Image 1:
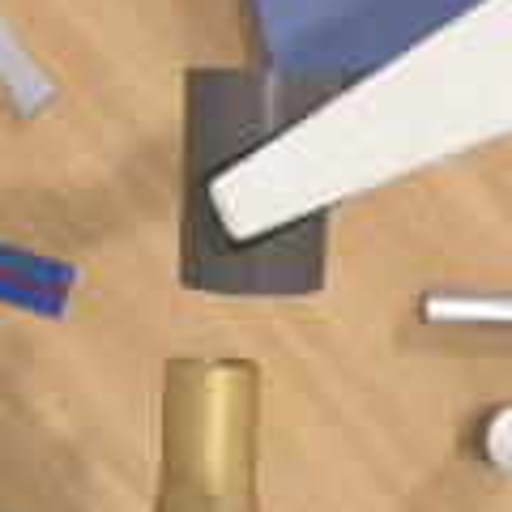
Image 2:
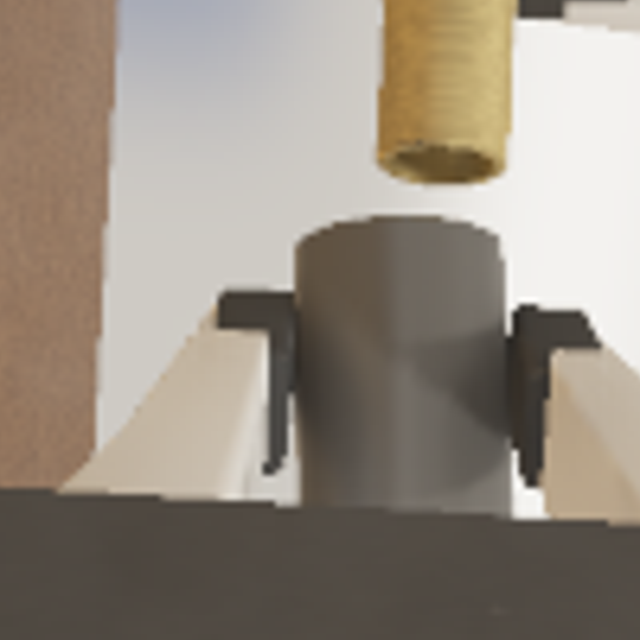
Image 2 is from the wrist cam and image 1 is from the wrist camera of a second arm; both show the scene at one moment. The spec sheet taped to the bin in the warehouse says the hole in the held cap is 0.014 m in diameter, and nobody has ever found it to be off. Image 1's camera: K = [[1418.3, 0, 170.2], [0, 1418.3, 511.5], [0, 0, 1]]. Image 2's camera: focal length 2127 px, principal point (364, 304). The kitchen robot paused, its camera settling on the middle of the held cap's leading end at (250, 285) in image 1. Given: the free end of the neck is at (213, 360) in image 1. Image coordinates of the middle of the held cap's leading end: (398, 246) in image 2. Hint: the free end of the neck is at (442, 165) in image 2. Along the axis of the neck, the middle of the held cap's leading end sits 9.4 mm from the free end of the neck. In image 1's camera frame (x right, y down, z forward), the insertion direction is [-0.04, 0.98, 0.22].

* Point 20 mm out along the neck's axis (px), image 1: (220, 199)
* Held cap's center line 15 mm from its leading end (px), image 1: (256, 165)
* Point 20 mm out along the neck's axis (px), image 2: (432, 373)
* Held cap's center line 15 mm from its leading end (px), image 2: (402, 408)
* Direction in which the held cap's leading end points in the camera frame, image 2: [-0.02, -0.96, 0.27]
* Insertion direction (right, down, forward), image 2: [0.05, -0.96, 0.27]
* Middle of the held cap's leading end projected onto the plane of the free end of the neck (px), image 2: (403, 147)
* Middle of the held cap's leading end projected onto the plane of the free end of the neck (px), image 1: (247, 359)
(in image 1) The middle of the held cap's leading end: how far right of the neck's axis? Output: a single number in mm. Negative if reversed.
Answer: 4.4
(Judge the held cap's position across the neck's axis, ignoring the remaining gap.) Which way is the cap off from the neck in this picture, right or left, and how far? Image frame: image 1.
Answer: Right, 4.4 mm
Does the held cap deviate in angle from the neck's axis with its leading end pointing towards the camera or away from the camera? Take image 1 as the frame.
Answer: Away
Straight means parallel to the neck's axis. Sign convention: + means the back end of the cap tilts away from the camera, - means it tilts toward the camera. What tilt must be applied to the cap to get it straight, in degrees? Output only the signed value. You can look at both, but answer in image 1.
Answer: +4
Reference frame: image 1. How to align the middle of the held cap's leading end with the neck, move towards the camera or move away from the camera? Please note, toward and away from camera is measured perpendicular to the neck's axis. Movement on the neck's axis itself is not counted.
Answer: Towards
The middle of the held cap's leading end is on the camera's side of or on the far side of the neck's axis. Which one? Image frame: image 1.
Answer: Far side
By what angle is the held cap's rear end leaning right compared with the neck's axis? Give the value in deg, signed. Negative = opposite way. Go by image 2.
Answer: 4
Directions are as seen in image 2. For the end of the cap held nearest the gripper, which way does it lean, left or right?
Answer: right
